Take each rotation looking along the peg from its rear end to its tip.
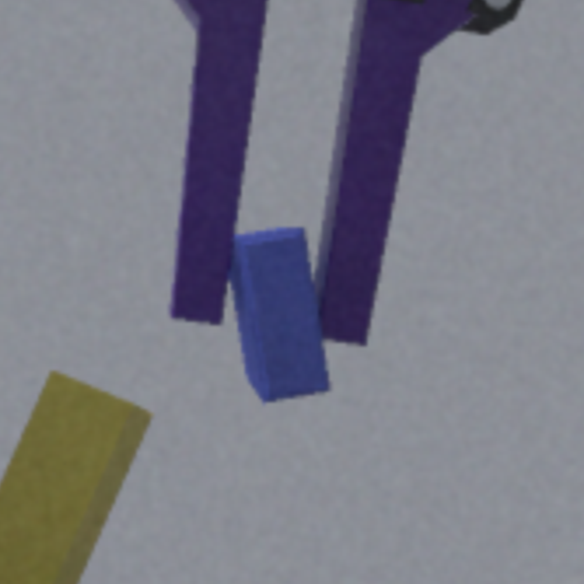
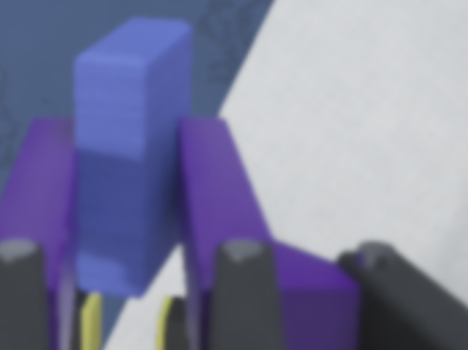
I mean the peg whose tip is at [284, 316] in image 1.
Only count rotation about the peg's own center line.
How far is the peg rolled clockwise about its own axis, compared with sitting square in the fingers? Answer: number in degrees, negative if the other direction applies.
+18

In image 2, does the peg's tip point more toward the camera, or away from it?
Away
